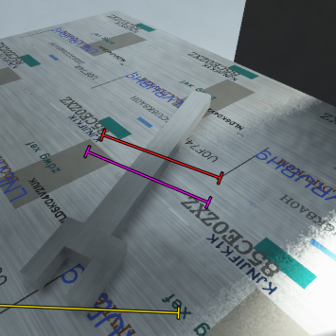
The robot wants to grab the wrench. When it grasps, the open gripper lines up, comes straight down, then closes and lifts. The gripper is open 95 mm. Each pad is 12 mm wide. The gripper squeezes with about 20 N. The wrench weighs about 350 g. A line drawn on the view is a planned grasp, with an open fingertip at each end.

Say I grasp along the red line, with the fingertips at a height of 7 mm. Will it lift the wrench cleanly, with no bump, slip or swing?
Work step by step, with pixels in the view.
Open fingertips: (102, 134) and (220, 178)
Way in: clear.
The fingers overlap it by 3 mm from their tips.
Width at the pads: 17 mm
Once gripped, the pads press on it head-on.
Weight: about 350 g
Center of mass: (142, 175), 23 mm horizontally from the middle of where it's gripped
The pads can hold that.
Answer: Yes.
